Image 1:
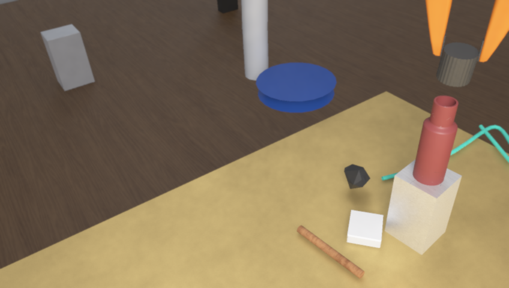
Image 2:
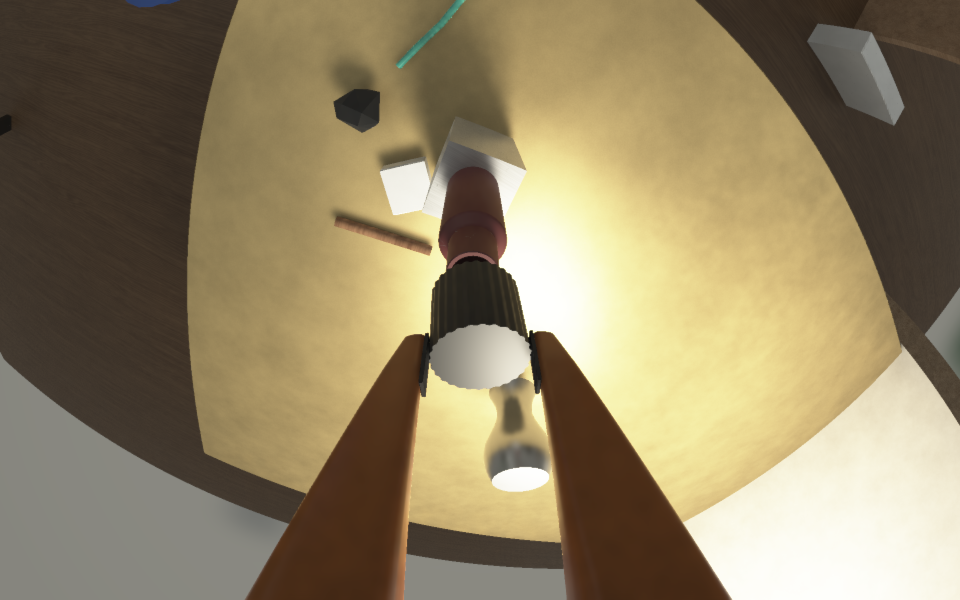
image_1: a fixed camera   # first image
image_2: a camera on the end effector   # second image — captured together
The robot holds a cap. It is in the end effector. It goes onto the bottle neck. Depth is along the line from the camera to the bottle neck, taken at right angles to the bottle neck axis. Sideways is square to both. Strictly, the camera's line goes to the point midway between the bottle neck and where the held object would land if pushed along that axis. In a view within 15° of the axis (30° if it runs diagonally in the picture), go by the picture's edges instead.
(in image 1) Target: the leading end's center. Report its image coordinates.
[452, 77]
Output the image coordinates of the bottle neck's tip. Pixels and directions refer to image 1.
[446, 101]
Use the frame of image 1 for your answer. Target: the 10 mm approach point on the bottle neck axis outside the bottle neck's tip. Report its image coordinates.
[448, 90]
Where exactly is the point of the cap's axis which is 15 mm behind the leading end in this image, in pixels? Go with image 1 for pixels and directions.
[457, 61]
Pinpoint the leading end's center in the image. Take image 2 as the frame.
[475, 296]
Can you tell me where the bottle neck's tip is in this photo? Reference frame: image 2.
[472, 275]
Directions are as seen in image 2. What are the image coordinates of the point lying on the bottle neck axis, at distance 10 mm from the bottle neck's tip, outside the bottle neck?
[472, 291]
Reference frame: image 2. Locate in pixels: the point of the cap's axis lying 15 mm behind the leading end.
[478, 332]
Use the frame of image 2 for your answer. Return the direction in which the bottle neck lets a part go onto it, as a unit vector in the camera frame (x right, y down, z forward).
[-0.01, -0.60, 0.80]
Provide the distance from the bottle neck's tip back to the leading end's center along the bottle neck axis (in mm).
19.3
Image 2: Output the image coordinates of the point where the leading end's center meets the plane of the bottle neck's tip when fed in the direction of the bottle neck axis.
[474, 262]
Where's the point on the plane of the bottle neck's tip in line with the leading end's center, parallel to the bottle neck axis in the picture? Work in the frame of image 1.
[447, 98]
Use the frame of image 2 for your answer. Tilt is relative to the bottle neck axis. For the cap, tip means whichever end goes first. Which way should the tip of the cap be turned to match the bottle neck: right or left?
Right
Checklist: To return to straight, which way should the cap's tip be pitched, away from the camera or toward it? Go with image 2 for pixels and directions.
The tip should be pitched 4.3° away from the camera.
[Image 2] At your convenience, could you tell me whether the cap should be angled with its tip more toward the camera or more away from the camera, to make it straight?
Away
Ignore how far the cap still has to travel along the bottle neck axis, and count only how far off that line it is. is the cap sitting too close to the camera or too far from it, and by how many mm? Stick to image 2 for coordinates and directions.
too close to the camera, 5.3 mm
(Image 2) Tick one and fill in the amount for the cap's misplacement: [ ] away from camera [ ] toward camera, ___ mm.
Toward camera, 5.3 mm
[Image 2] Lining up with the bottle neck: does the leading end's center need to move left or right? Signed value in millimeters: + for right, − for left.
-0.7
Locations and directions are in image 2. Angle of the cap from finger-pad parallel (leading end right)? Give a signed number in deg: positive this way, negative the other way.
-2.8
